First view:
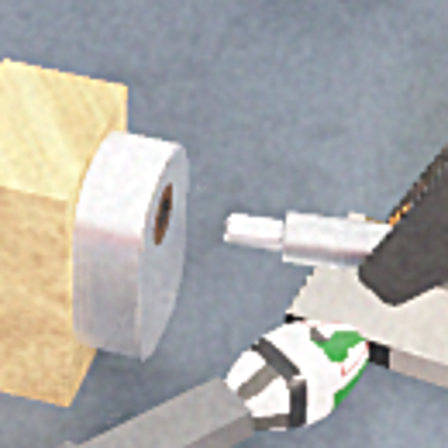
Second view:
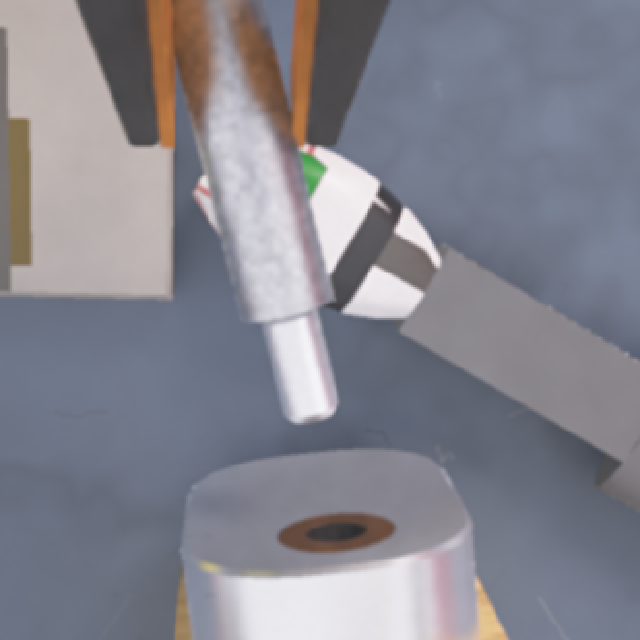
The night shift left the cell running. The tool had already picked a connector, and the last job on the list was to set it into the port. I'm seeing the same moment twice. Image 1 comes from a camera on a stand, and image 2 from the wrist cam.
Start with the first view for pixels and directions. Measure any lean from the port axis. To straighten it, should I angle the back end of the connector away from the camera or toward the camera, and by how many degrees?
Toward the camera, 6 degrees
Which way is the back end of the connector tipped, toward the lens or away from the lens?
Away from the lens
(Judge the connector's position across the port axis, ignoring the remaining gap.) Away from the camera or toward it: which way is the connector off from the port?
away
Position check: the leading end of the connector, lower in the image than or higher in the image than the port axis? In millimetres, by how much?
0.0 mm
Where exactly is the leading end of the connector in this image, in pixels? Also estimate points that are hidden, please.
(226, 228)
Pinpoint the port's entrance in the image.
(163, 214)
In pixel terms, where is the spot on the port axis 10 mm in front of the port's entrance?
(215, 225)
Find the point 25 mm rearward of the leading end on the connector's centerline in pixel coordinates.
(361, 246)
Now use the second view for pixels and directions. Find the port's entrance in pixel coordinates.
(336, 532)
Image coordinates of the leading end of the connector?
(313, 416)
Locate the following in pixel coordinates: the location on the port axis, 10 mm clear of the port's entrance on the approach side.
(327, 435)
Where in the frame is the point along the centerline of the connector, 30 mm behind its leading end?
(239, 112)
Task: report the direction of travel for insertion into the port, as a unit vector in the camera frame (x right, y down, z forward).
[0.11, 0.97, 0.24]
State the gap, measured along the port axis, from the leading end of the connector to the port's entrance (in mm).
11.8 mm
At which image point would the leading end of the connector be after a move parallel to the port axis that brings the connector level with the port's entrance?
(324, 530)
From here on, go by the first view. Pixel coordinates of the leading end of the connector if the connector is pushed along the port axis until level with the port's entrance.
(165, 214)
